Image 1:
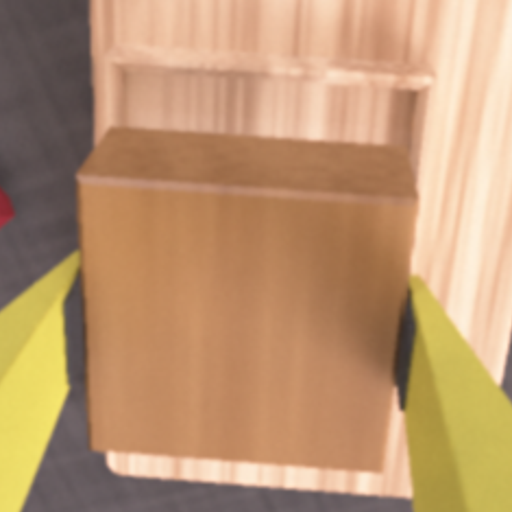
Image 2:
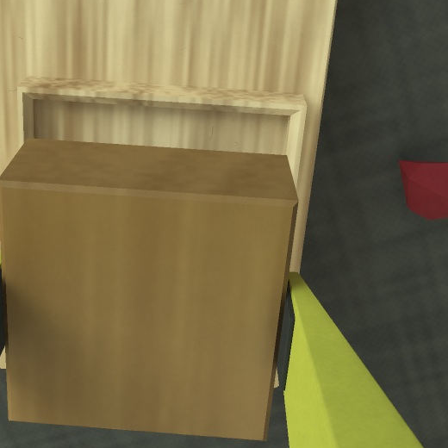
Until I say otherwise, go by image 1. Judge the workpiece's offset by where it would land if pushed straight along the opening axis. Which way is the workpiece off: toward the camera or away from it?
Away from the camera, 1.2 mm.
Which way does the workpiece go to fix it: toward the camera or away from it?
Toward the camera, 1.2 mm.
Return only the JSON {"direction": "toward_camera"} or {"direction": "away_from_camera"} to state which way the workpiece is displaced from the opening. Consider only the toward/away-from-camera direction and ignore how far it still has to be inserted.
{"direction": "away_from_camera"}
